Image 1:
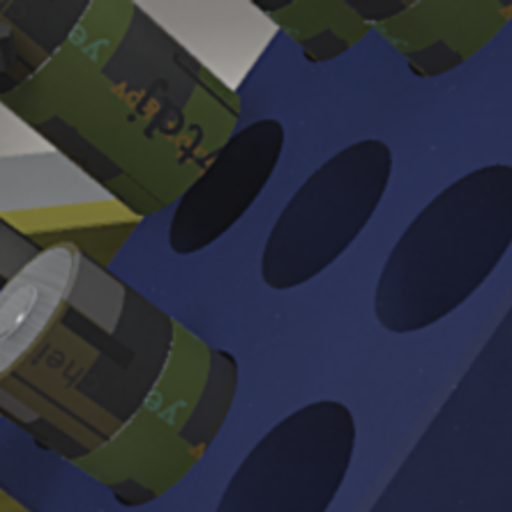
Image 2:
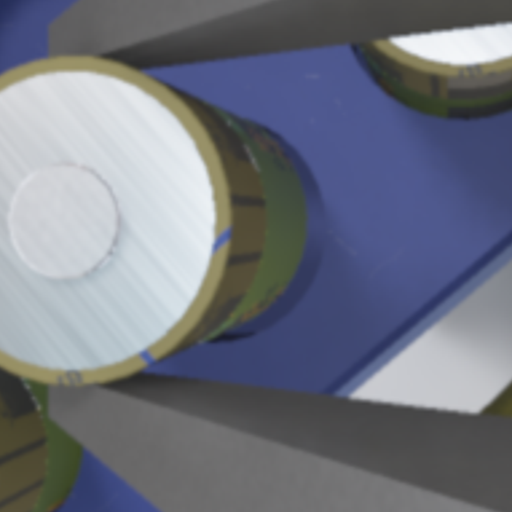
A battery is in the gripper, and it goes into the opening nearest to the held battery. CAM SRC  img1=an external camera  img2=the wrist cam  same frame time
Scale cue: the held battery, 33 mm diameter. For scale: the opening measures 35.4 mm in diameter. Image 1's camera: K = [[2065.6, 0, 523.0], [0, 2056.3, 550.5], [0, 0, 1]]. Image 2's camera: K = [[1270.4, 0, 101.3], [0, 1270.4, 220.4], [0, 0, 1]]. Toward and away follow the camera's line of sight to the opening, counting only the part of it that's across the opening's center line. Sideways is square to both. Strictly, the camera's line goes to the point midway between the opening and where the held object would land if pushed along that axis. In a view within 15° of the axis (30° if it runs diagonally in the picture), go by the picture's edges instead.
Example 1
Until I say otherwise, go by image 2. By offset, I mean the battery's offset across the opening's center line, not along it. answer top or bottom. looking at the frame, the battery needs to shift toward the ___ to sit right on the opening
bottom

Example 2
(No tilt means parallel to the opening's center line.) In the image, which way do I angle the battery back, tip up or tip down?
Tip down
